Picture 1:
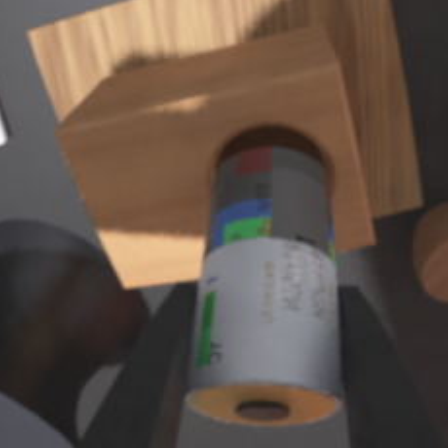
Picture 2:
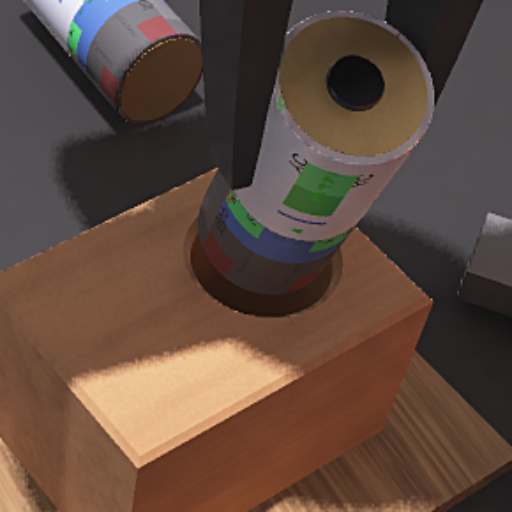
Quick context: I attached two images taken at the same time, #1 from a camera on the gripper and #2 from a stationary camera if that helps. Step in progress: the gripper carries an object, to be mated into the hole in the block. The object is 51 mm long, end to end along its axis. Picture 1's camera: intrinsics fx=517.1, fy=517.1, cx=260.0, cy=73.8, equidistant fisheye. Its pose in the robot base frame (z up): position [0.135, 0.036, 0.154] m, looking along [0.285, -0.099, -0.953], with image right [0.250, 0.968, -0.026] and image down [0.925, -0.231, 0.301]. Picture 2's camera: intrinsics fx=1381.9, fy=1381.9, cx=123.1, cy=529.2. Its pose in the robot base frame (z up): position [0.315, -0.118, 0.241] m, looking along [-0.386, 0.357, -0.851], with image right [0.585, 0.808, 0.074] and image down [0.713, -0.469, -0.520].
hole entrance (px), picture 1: (270, 181)
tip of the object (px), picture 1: (271, 187)
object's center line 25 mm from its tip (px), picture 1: (268, 284)
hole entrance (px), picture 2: (263, 255)
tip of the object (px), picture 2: (265, 230)
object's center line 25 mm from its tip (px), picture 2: (305, 165)
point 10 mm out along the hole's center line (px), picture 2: (271, 217)
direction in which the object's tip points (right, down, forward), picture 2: [-0.17, 0.23, 0.96]
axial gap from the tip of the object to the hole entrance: 5.3 mm
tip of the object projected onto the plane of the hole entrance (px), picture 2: (261, 249)
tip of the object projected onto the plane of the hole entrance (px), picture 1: (271, 176)
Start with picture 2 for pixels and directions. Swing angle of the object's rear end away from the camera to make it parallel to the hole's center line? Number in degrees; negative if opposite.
16
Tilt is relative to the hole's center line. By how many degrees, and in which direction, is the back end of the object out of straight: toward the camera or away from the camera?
16°, toward the camera
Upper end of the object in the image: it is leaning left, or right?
right
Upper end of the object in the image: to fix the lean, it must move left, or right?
left
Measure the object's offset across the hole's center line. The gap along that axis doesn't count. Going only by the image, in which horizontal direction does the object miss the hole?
Leftward
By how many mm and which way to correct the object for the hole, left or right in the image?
0.6 mm right
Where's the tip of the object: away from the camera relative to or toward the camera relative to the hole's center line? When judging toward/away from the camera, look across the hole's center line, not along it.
away
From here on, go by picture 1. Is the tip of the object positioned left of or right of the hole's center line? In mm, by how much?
0.2 mm right
